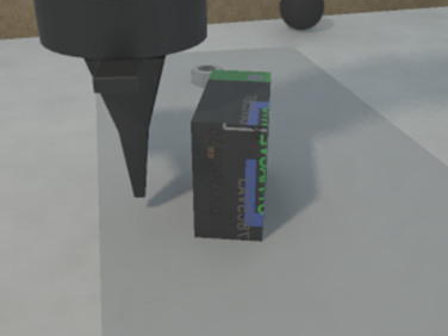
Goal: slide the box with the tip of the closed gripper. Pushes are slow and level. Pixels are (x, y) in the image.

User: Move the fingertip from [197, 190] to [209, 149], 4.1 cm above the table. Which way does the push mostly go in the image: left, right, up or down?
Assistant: up

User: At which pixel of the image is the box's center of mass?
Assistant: [235, 149]

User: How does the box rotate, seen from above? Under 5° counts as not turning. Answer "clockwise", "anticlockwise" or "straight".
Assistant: clockwise
